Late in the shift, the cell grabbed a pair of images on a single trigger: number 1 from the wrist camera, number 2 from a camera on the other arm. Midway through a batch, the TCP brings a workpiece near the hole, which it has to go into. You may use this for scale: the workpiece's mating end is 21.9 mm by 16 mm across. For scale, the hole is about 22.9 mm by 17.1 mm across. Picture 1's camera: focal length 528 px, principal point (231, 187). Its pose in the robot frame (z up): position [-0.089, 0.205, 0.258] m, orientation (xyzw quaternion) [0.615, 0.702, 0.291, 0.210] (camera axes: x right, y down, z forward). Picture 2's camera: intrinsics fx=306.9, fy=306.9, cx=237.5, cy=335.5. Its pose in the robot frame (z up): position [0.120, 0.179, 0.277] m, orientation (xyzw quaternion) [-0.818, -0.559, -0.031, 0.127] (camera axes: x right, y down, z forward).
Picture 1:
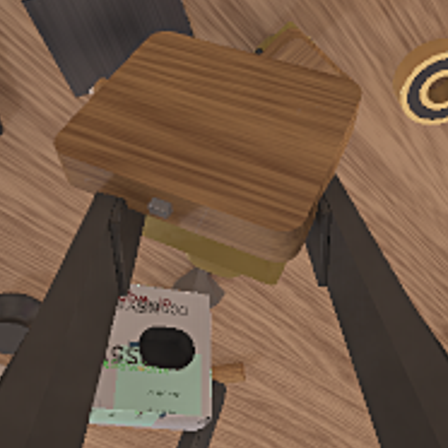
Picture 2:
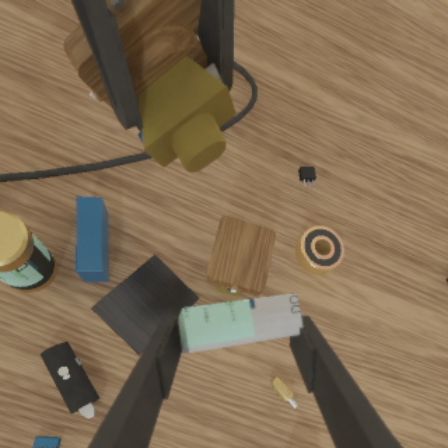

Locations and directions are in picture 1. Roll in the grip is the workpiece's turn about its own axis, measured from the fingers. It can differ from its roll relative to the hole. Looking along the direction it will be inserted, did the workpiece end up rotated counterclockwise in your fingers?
No
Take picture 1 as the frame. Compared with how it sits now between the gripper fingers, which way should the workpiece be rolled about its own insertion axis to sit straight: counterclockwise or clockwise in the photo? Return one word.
counterclockwise
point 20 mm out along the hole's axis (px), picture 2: (229, 265)
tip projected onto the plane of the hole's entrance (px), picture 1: (160, 349)
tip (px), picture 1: (220, 251)
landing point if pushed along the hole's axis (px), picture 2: (231, 309)
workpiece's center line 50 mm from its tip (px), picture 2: (148, 51)
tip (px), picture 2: (206, 157)
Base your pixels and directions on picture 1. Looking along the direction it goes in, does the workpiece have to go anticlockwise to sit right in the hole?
Yes
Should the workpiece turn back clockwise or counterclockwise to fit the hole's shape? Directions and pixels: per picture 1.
counterclockwise
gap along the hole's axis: 69.1 mm
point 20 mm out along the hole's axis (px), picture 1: (181, 324)
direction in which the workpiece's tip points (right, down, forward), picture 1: [0.01, 0.64, 0.77]
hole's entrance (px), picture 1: (166, 347)
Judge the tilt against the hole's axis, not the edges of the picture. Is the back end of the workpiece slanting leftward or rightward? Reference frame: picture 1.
It slants leftward.
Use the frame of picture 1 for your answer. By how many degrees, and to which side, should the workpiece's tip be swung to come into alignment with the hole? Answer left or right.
20.9 degrees, left
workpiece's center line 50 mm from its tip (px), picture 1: (214, 129)
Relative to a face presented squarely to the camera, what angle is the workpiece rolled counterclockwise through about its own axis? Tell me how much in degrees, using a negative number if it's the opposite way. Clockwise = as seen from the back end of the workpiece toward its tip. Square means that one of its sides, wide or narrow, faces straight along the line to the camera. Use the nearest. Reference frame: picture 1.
-27.5
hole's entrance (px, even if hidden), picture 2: (236, 308)
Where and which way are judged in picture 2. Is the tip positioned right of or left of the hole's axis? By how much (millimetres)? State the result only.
left, 2.2 mm
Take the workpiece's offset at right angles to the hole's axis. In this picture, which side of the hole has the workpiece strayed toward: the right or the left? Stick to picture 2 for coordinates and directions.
It has strayed toward the left.
